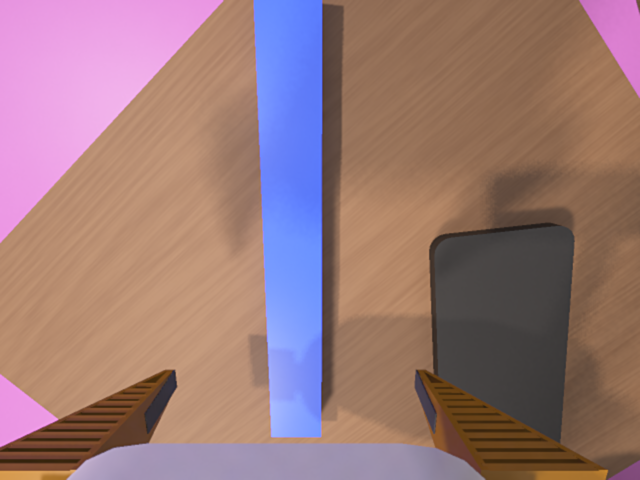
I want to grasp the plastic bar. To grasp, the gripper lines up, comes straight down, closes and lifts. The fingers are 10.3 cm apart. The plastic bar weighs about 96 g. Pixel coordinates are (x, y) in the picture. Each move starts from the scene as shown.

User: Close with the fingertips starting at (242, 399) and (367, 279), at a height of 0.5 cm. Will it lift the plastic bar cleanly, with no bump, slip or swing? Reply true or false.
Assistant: false

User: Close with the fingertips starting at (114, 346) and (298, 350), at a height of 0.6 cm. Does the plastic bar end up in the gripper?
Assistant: No.

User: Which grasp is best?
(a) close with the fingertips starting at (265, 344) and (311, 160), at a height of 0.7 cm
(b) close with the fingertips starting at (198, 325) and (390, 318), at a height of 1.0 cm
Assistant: (b)

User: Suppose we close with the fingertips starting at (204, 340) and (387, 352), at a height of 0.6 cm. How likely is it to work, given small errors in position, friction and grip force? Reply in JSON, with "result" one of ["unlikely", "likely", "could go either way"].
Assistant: {"result": "likely"}

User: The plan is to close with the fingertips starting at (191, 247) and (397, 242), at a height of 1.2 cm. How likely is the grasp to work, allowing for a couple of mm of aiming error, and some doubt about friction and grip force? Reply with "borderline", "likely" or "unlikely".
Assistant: likely

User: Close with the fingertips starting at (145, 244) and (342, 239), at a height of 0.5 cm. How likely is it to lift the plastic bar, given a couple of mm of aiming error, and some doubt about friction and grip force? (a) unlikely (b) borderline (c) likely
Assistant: c
